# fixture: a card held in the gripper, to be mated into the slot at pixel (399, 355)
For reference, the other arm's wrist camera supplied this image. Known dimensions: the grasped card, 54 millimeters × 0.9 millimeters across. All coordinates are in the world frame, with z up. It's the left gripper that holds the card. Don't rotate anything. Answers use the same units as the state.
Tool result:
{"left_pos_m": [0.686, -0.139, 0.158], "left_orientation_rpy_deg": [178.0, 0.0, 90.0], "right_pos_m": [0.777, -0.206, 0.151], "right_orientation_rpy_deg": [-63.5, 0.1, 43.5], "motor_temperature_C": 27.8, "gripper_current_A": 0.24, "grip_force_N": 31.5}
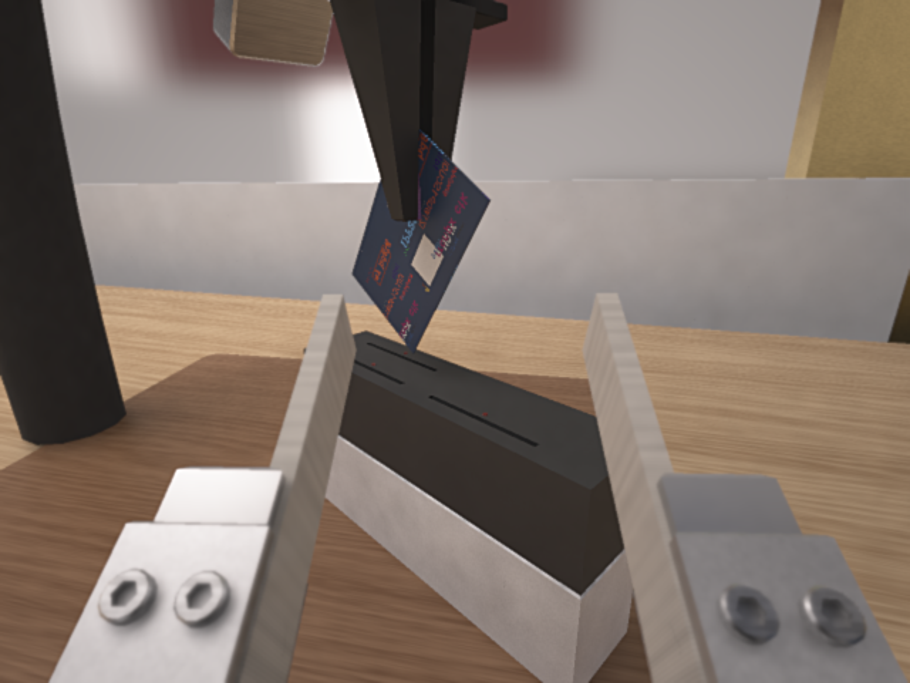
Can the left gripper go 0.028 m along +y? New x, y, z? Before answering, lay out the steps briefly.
Now at [0.686, -0.139, 0.158]
Move by [0.000, 0.028, 0.000]
x: 0.686 + 0.000 = 0.686
y: -0.139 + 0.028 = -0.111
z: 0.158 + 0.000 = 0.158
Answer: [0.686, -0.111, 0.158]
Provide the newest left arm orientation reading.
[178.0, 0.0, 90.0]
